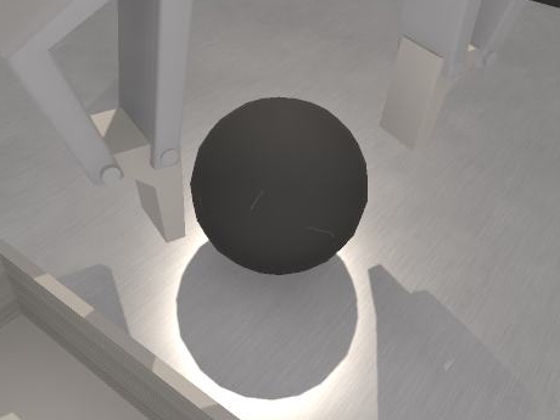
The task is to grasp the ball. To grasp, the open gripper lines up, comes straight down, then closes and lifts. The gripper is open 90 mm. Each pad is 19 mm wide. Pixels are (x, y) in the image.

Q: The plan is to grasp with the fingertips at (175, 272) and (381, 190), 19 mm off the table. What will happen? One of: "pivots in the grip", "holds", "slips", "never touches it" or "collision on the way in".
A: holds
